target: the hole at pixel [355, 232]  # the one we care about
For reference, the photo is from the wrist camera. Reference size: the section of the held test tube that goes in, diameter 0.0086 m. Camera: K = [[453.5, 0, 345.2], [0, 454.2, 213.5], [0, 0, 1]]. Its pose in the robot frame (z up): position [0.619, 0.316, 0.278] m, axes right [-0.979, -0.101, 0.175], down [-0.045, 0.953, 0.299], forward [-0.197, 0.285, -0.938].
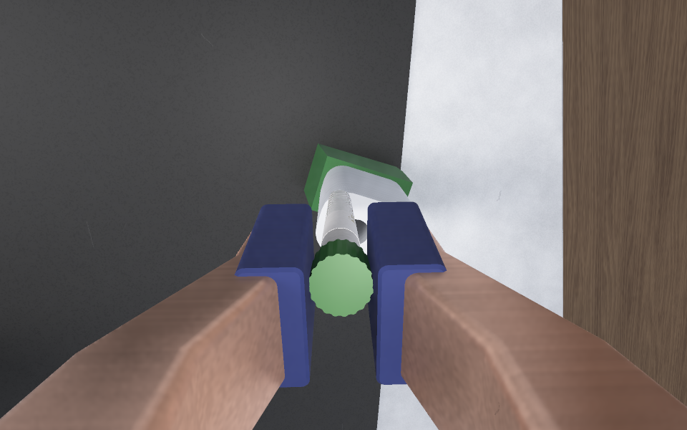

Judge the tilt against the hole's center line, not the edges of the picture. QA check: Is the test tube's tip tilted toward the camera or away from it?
The tip is tilted 5.6° away from the camera.
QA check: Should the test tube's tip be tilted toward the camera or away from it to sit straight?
The tip should be tilted 5.6° toward the camera.
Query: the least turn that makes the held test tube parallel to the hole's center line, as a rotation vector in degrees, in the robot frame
[-5, -1, 1]
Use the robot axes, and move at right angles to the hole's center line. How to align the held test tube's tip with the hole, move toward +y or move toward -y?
+y
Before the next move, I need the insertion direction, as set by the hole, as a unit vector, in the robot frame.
[-0.15, 0.03, -0.99]
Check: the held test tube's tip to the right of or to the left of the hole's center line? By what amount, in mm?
Left, 4.6 mm
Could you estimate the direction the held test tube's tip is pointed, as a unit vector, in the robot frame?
[-0.17, 0.13, -0.98]
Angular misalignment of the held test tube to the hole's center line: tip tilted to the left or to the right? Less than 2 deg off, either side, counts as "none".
none
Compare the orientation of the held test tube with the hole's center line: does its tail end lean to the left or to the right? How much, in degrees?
Left, 0.1 deg
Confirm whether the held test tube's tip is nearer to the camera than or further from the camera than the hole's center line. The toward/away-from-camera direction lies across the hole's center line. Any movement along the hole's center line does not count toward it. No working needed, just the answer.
Nearer
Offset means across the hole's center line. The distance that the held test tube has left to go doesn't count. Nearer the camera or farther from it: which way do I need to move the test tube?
Farther from it.
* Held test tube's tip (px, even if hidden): (339, 200)
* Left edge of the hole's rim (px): (342, 233)
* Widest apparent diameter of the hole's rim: 26 px
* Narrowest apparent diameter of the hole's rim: 25 px
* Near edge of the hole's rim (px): (354, 219)
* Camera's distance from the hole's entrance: 18.1 cm
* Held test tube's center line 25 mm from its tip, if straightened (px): (341, 217)
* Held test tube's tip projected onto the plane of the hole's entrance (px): (339, 199)
